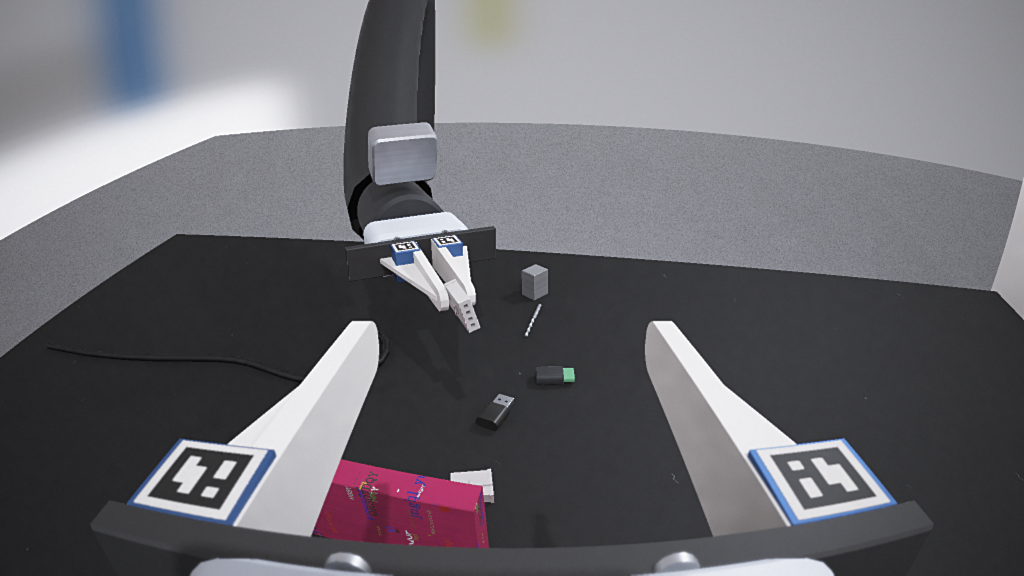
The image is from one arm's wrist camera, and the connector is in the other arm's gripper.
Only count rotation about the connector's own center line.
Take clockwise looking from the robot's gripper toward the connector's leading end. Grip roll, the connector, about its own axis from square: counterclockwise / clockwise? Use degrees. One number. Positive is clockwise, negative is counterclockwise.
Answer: 17

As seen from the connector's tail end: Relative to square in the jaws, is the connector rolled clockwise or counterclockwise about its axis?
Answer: Clockwise

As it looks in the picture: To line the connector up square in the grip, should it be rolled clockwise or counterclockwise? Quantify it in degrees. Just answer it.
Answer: Clockwise, 17°

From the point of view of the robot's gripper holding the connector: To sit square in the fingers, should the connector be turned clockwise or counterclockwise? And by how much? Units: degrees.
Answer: Counterclockwise, 17°
